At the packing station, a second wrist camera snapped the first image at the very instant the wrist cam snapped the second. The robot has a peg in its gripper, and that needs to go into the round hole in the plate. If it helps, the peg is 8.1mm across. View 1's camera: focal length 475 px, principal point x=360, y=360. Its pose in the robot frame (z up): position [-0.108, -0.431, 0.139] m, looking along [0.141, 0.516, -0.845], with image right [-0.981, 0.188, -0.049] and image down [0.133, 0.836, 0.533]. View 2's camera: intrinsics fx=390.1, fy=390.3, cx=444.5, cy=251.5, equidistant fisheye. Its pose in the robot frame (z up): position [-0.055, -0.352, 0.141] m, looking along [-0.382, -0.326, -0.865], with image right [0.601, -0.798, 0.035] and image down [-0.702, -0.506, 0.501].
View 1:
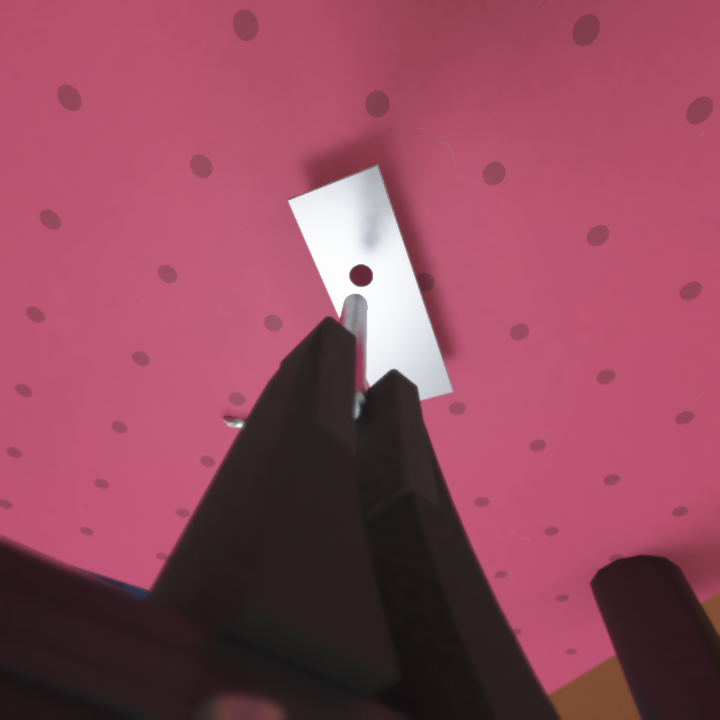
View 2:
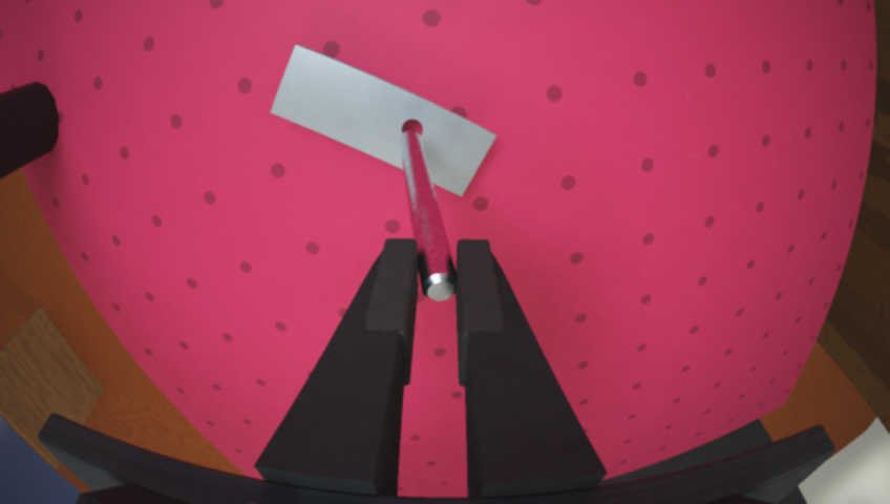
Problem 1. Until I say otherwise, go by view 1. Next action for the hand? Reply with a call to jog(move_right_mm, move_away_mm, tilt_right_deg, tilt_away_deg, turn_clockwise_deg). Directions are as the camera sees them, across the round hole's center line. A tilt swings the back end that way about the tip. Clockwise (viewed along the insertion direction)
jog(0.7, -0.8, 0, 12, 0)
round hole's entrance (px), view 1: x=361, y=275
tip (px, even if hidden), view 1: x=355, y=304
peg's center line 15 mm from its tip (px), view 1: x=354, y=316
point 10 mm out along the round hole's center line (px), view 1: x=359, y=286
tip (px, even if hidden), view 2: x=409, y=139
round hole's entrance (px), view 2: x=412, y=129
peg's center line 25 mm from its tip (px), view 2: x=416, y=170
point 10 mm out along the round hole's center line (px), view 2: x=411, y=134
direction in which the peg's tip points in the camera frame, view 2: [-0.16, -0.64, 0.75]
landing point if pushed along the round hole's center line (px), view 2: x=412, y=127
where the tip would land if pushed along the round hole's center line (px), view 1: x=358, y=277
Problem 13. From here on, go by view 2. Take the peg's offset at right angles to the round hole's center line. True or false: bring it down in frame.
True
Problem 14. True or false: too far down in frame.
False
